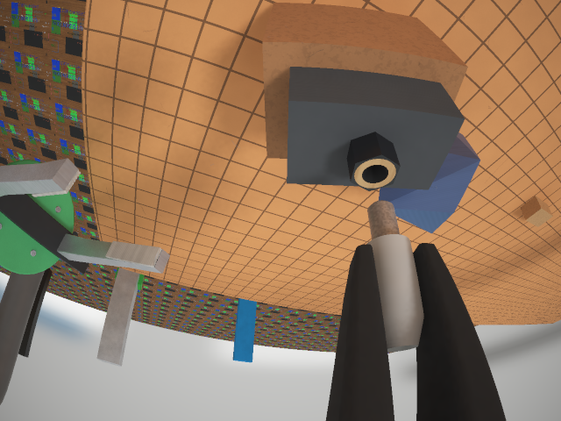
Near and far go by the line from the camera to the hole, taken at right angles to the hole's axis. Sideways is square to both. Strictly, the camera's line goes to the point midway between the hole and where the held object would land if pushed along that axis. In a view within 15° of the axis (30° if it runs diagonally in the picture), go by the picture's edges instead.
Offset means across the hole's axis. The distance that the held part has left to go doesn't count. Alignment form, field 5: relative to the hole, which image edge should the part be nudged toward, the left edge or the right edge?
Right edge
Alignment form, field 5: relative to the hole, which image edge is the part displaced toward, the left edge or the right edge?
Left edge
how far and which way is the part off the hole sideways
0.7 mm left
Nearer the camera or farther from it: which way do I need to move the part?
Nearer the camera.
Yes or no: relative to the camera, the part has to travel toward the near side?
Yes
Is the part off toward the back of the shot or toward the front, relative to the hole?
Toward the back
